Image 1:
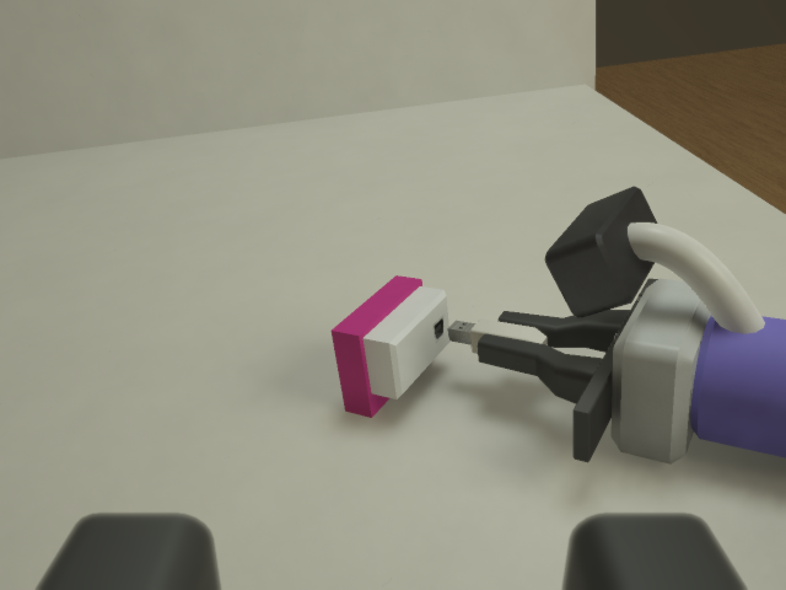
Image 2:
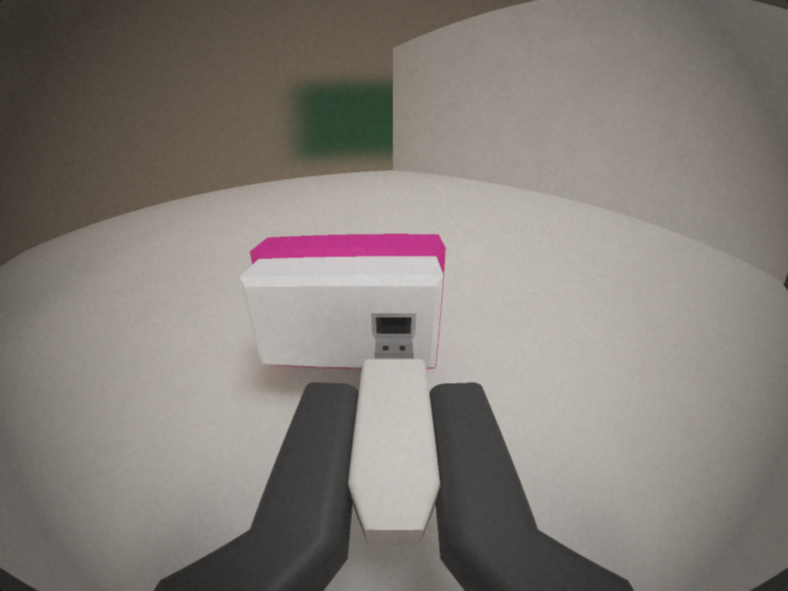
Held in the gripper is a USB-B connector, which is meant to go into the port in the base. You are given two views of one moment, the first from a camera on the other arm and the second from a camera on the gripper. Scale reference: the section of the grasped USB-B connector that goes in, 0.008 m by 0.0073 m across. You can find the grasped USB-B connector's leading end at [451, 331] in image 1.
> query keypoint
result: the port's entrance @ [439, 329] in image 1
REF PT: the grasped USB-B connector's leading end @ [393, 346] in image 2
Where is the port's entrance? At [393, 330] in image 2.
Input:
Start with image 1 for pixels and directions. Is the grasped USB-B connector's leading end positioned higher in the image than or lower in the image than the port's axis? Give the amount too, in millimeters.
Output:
0.1 mm higher
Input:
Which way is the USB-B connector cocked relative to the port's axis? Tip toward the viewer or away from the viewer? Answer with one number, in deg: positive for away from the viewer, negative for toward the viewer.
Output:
0
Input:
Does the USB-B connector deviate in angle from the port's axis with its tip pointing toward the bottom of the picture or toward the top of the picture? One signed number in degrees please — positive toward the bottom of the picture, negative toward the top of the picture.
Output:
0
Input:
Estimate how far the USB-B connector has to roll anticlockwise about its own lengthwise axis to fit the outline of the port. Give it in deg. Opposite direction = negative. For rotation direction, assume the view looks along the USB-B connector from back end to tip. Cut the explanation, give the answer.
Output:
0
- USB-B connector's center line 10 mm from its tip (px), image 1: [471, 334]
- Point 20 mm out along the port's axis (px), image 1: [478, 336]
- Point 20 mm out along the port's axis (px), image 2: [394, 386]
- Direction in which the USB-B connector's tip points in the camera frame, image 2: [0.00, -0.45, 0.89]
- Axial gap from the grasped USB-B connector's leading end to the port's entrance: 6.6 mm
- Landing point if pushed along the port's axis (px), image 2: [393, 330]
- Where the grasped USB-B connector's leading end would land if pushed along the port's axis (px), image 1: [439, 328]
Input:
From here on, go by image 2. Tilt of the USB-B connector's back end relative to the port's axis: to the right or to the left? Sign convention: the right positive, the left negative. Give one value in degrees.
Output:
0
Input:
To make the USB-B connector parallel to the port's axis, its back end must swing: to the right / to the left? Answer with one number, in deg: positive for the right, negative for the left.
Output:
0
